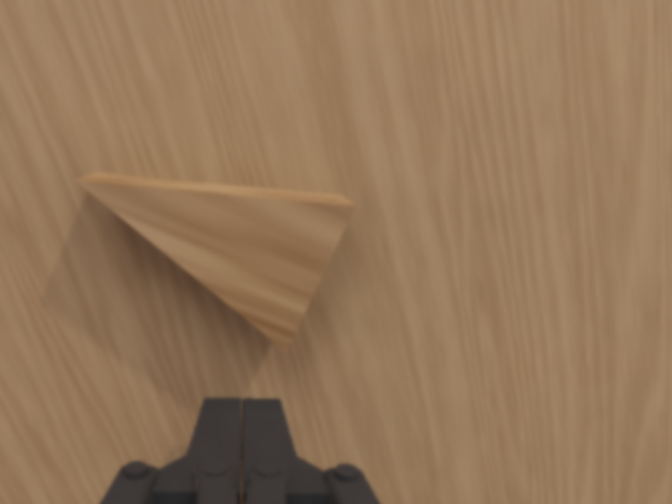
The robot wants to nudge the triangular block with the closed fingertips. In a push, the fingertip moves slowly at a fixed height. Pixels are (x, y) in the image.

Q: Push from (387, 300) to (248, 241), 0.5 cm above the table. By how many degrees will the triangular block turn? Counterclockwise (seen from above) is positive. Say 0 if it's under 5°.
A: 0
